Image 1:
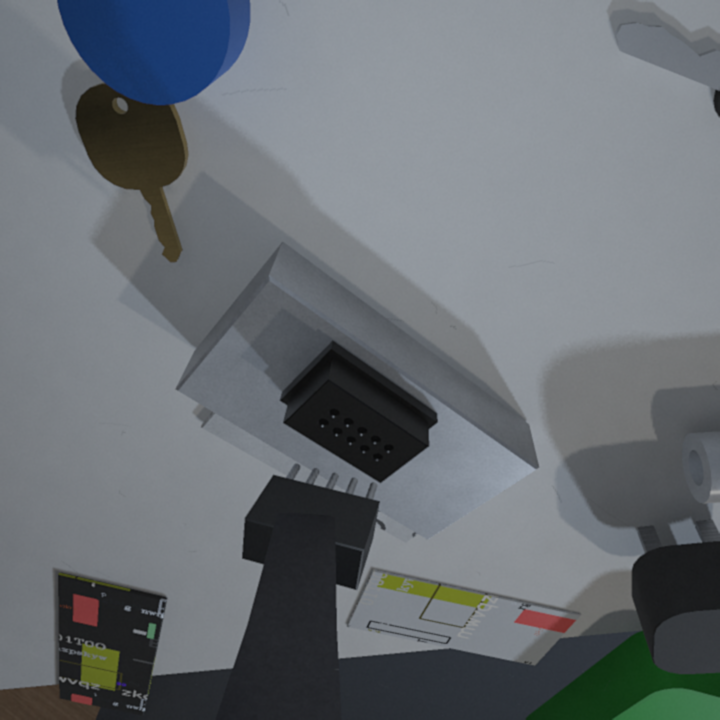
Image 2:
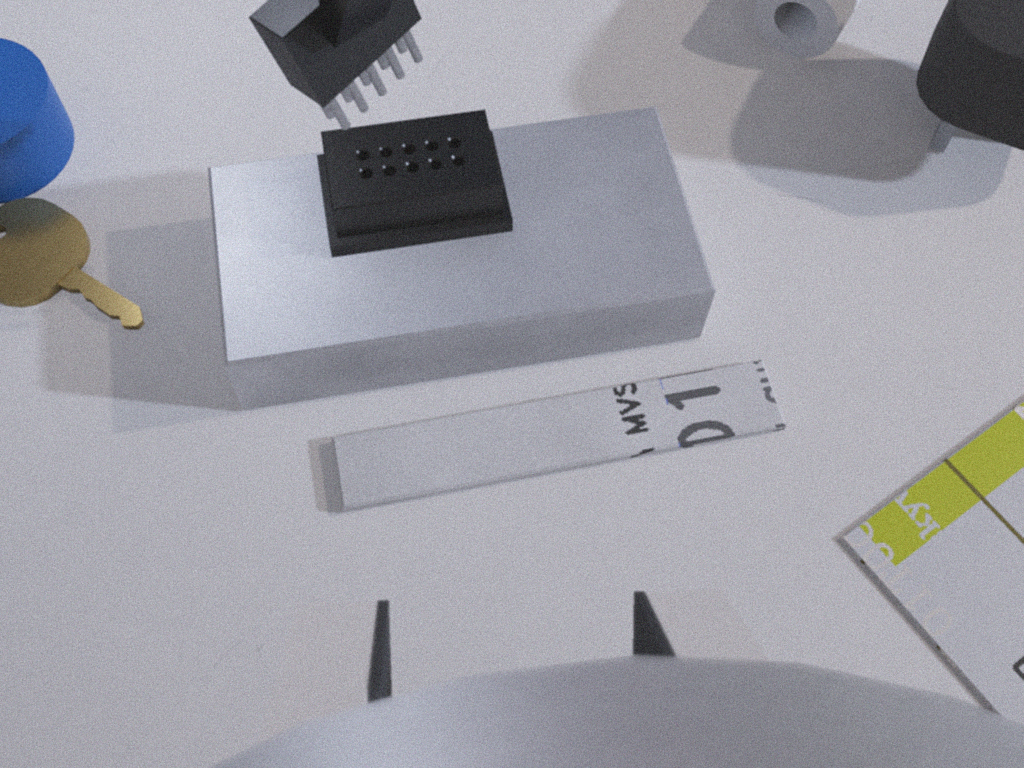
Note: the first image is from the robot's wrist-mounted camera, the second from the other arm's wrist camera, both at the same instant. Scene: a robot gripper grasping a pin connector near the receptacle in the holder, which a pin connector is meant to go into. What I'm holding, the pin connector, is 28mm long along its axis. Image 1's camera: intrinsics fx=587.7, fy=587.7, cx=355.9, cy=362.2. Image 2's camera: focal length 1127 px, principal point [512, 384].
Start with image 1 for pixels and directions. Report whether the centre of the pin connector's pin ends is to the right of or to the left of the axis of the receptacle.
Left
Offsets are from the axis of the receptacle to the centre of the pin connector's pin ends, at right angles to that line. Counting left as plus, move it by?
-4.4 mm
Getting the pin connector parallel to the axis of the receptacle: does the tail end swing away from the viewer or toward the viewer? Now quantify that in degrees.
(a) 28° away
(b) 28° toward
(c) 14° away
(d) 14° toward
c
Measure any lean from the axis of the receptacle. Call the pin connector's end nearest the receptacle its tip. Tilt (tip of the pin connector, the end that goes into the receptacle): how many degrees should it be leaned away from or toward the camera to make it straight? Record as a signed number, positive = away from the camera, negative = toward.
-14°
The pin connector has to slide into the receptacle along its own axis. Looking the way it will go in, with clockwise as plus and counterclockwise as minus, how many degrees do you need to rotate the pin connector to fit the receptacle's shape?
+34°
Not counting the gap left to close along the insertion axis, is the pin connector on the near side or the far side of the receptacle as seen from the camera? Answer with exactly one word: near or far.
near
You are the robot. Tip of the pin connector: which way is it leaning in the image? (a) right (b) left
a
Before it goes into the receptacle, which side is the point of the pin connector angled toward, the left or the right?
It's angled toward the right.
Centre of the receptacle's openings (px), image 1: [356, 435]
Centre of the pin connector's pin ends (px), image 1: [333, 484]
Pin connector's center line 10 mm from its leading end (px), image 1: [323, 507]
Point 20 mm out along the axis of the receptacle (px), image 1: [350, 488]
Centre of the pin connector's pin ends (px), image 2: [374, 87]
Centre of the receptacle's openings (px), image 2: [410, 157]
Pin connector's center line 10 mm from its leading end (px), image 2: [355, 51]
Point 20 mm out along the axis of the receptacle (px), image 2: [404, 95]
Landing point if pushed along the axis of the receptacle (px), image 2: [383, 158]
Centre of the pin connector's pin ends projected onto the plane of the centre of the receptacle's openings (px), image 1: [342, 424]
